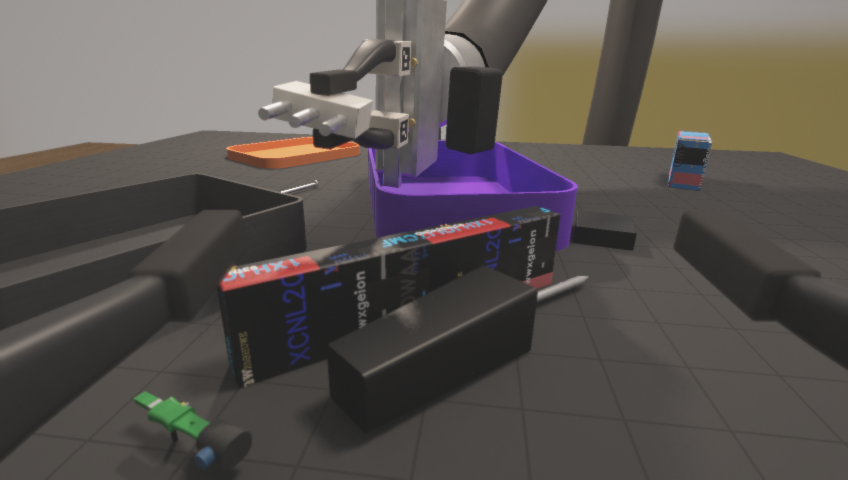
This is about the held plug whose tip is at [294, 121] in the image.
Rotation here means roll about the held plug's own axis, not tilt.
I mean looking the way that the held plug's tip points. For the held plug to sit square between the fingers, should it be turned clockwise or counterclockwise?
clockwise
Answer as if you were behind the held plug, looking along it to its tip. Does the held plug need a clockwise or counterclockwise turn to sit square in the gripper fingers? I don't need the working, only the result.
clockwise
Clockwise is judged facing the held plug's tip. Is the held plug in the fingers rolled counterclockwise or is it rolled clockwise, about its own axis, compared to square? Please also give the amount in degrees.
clockwise, 10 deg
